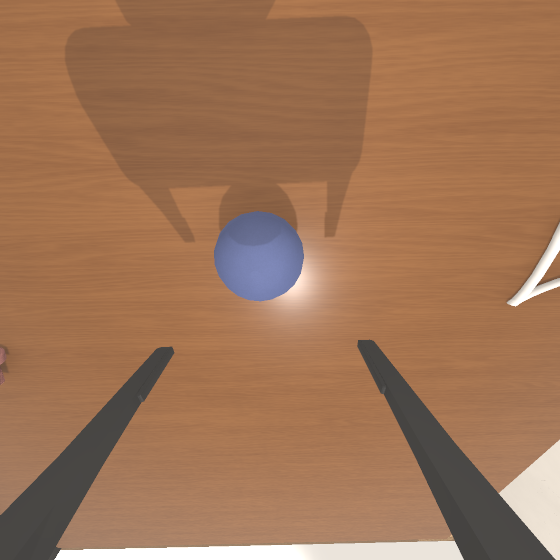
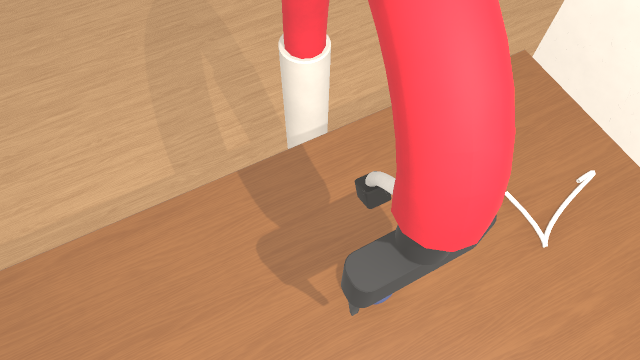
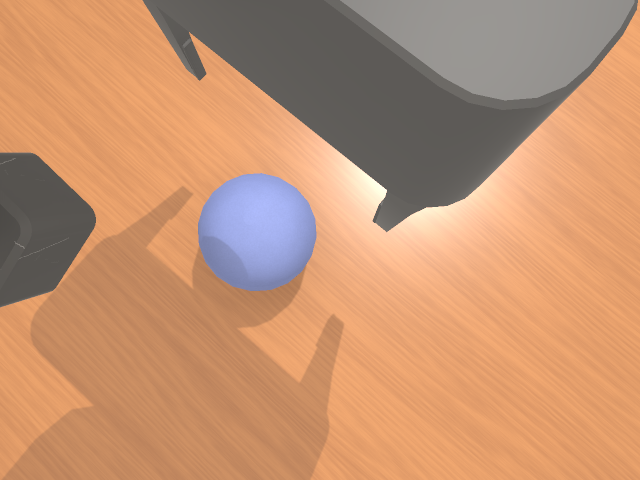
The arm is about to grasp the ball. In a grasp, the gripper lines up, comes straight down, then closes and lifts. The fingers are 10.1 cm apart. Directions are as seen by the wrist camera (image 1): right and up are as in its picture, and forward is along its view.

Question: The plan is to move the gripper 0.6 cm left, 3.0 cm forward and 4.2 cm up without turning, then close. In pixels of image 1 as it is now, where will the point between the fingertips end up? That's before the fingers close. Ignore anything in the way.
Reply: (259, 271)

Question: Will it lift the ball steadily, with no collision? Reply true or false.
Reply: true

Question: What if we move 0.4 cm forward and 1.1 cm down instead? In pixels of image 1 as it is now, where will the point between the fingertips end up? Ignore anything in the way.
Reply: (265, 362)

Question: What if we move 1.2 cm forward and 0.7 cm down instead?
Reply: (266, 350)

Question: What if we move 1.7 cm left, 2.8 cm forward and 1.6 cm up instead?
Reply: (243, 309)

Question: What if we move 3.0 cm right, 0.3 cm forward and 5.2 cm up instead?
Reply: (318, 251)
